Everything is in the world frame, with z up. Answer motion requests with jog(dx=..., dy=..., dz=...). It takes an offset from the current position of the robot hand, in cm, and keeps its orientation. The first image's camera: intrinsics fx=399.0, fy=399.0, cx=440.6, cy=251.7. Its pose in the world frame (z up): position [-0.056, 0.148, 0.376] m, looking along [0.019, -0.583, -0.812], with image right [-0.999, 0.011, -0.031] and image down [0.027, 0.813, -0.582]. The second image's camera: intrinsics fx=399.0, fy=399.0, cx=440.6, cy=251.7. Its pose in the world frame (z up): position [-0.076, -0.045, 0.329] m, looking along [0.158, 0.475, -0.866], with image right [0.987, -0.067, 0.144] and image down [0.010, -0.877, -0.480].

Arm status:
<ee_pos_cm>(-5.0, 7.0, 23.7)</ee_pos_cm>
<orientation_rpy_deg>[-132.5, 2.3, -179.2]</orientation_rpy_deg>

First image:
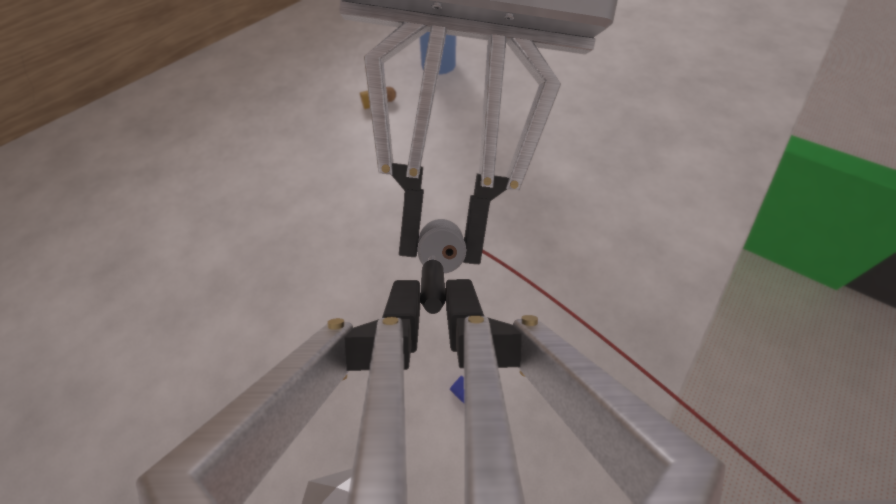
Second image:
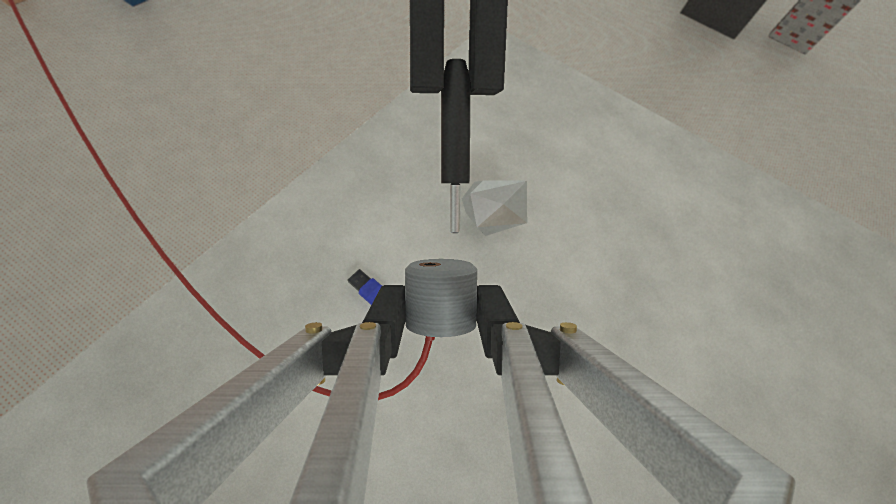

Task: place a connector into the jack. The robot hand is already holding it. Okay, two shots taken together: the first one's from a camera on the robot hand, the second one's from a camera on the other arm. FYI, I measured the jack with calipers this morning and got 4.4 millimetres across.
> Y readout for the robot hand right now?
7.0
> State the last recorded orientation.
[-132.5, 2.3, -179.2]
